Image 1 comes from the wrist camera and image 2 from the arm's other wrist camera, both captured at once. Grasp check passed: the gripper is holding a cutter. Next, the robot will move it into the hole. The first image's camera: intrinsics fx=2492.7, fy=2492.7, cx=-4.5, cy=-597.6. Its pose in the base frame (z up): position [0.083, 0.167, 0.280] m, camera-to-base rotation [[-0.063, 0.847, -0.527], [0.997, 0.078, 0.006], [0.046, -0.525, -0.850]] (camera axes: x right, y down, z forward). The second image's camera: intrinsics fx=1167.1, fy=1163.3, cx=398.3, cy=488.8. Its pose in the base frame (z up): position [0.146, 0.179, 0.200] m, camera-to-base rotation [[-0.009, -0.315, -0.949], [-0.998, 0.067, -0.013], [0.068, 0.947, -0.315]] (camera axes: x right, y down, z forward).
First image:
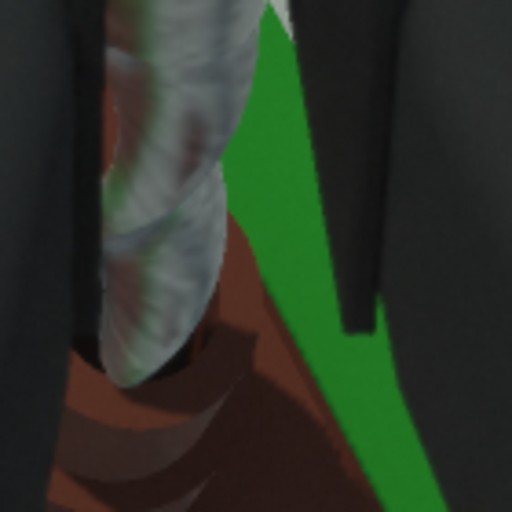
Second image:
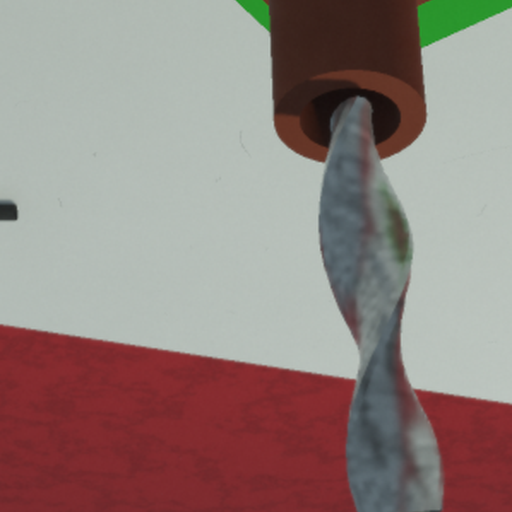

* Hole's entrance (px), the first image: (136, 293)
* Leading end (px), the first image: (136, 313)
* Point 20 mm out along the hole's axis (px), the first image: (173, 206)
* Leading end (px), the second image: (350, 119)
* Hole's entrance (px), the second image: (350, 120)
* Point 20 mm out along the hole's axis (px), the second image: (362, 305)
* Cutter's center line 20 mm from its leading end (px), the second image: (376, 319)
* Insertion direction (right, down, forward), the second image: [-0.07, -0.95, 0.31]
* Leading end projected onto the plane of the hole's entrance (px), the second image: (350, 112)
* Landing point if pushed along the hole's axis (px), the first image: (134, 316)
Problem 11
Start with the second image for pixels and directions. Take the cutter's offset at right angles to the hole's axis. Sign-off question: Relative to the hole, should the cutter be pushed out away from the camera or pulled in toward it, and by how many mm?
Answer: Out away from the camera, 1 mm
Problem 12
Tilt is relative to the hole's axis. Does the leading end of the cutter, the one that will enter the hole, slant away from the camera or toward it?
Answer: toward
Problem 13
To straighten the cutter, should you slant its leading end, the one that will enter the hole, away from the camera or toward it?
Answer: away
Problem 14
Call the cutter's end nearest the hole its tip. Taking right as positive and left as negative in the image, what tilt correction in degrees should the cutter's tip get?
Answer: 3°
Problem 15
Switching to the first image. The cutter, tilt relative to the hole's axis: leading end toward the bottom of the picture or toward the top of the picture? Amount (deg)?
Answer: 10° down
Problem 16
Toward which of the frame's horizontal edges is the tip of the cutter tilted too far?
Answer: Toward the bottom edge
